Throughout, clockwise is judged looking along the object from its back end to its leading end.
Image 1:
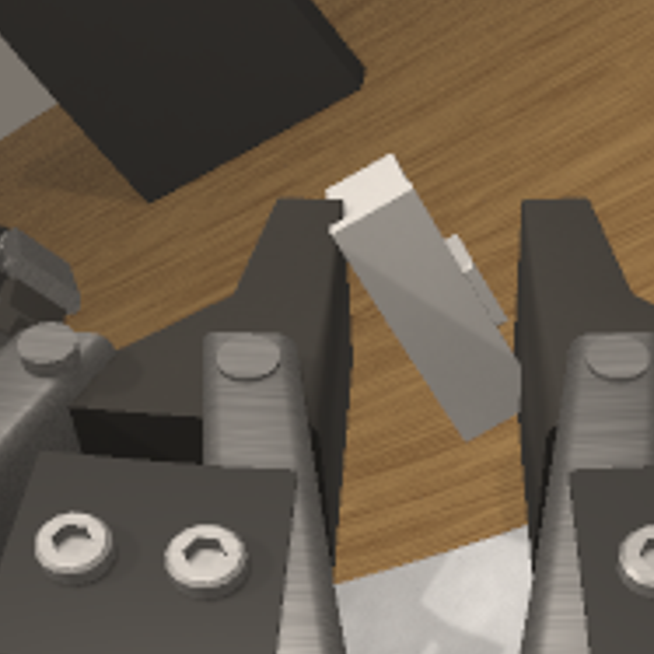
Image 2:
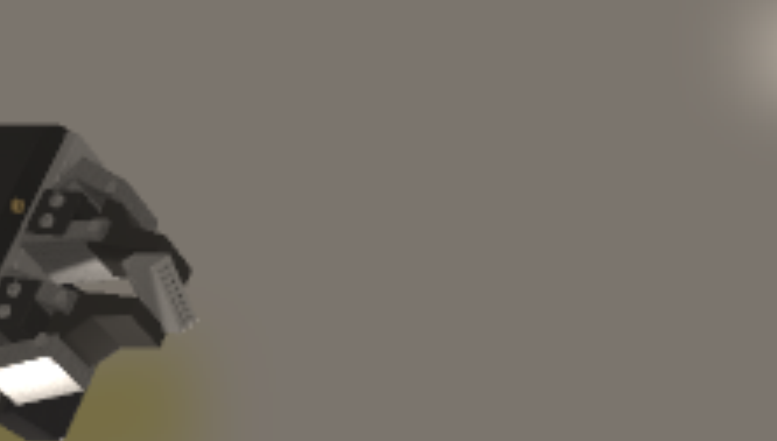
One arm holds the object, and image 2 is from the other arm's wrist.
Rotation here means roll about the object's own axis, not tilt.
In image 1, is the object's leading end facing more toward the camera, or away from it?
Away
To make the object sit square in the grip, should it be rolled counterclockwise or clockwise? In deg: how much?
Clockwise, 29°
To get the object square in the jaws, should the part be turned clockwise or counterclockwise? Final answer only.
Clockwise
